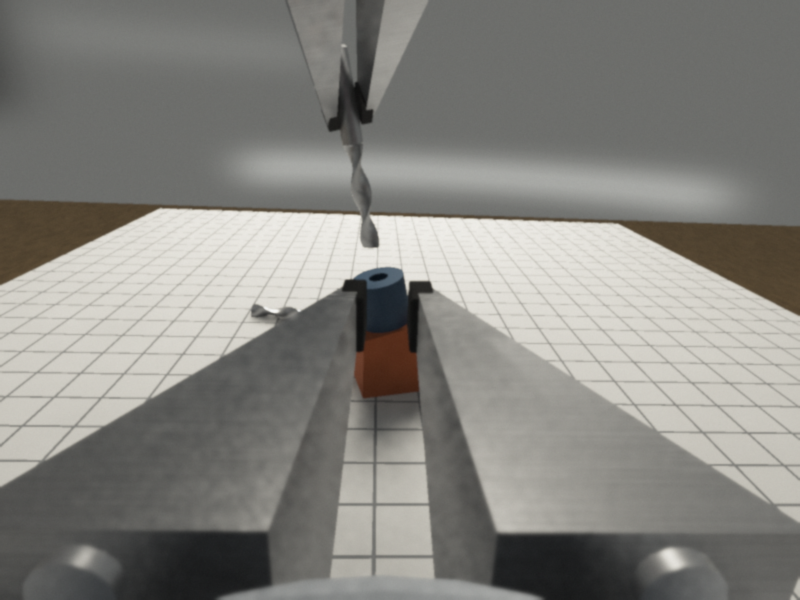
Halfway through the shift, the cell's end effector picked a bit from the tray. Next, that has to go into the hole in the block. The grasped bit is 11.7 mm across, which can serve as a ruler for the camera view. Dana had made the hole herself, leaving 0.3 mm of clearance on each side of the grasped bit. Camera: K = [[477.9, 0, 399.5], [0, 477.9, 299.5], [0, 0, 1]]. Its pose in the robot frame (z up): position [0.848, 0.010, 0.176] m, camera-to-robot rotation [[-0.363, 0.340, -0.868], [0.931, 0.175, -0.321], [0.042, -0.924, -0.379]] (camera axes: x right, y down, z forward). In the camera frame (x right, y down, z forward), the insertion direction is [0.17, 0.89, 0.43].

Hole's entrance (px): (378, 277)
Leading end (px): (370, 246)
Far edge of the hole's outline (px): (377, 273)
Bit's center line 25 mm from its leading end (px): (363, 206)
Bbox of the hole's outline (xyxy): [368, 273, 388, 281]
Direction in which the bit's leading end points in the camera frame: [0.14, 0.89, 0.44]
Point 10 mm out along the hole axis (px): (375, 262)
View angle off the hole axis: 68 degrees
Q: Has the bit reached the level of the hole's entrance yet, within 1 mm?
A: No
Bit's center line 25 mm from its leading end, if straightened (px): (362, 206)
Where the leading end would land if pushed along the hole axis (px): (377, 276)
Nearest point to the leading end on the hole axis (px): (372, 246)
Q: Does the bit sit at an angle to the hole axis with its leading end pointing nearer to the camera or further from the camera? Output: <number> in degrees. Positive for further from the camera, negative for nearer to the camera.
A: +1
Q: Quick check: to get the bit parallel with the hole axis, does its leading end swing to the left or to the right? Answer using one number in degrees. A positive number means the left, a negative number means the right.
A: -2
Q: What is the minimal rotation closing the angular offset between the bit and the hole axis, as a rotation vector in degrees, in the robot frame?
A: [2, 0, 0]
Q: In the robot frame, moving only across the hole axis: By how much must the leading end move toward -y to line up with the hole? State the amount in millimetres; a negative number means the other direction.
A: -1
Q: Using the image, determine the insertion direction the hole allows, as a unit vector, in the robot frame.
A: [-0.13, 0.17, -0.98]
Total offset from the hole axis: 1 mm
